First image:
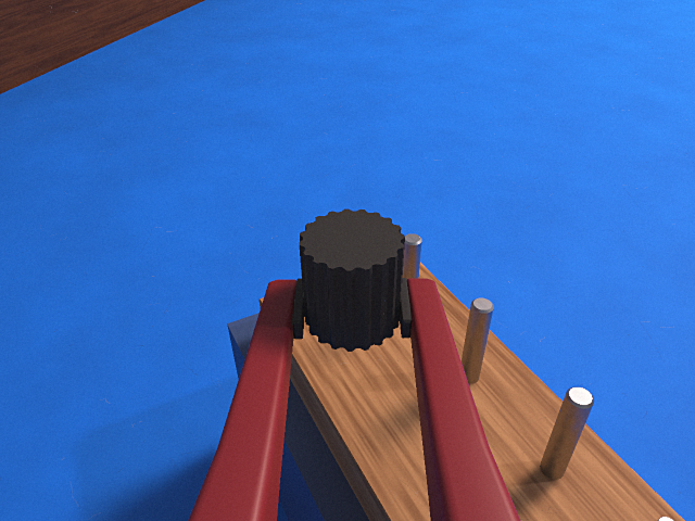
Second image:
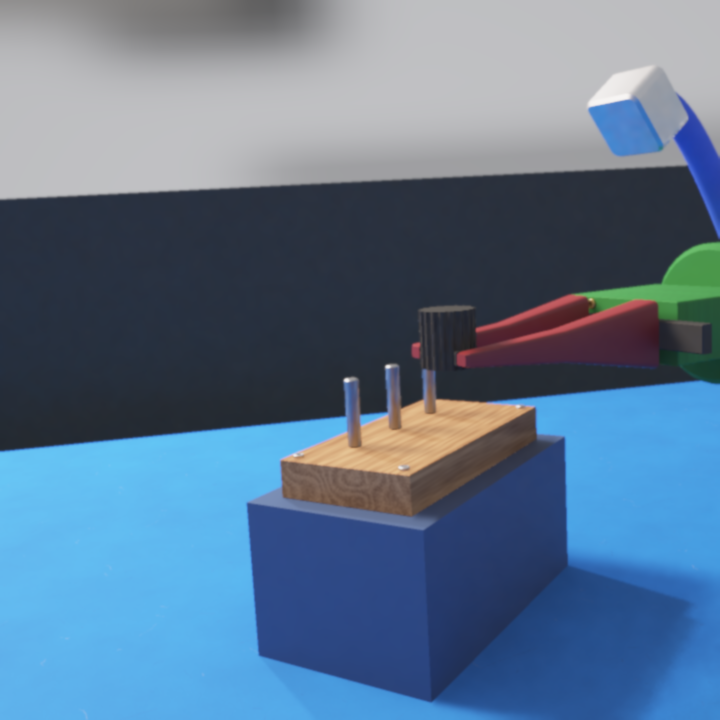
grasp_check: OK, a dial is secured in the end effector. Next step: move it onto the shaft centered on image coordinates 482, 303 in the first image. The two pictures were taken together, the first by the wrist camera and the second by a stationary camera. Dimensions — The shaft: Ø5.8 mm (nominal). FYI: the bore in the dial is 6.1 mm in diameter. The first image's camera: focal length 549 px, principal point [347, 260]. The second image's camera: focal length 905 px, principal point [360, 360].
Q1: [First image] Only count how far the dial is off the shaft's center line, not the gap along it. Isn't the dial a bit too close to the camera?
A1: Yes
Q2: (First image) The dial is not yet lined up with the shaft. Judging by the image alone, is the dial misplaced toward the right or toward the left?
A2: Toward the left
